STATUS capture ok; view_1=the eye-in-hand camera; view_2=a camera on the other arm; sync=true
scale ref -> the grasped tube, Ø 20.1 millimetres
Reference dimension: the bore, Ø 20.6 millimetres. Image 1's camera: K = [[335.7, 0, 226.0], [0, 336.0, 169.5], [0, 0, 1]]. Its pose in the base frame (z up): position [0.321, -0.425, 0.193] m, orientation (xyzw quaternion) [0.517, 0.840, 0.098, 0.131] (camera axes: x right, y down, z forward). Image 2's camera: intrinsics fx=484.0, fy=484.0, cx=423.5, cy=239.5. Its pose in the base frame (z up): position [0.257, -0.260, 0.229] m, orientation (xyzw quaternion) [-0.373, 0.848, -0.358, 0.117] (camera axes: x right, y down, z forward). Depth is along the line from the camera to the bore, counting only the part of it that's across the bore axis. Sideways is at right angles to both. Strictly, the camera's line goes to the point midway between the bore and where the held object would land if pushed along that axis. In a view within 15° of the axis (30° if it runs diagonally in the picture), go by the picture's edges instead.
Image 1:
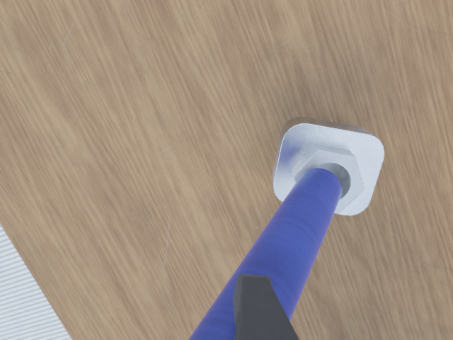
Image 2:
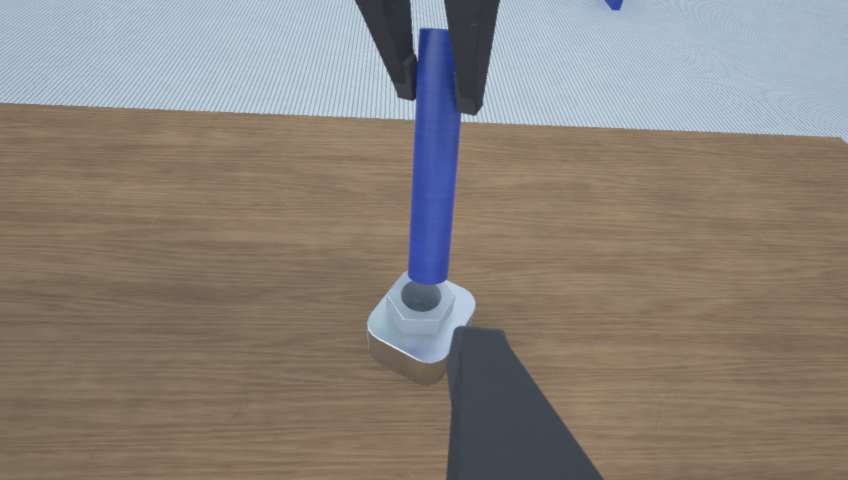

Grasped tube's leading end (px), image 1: (319, 188)
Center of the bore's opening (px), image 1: (328, 183)
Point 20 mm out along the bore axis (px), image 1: (336, 198)
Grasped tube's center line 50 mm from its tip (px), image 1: (284, 252)
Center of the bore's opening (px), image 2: (421, 295)
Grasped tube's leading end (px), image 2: (427, 275)
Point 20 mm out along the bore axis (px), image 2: (423, 269)
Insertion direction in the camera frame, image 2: [-0.07, 0.69, 0.72]
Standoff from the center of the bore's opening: 9.6 mm
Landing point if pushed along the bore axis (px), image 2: (426, 287)
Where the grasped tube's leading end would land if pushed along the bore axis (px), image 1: (316, 181)
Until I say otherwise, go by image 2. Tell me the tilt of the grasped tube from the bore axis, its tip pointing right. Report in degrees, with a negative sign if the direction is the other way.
2
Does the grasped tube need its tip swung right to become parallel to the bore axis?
No
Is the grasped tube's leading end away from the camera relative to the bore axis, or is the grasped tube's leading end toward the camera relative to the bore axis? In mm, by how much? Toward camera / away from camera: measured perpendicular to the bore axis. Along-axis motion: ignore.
Away, 5.5 mm
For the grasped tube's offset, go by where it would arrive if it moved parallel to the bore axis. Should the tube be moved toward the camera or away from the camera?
toward the camera
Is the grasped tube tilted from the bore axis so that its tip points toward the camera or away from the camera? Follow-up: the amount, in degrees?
Toward, 22 degrees
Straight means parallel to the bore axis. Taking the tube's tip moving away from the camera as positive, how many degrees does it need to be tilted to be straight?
22°
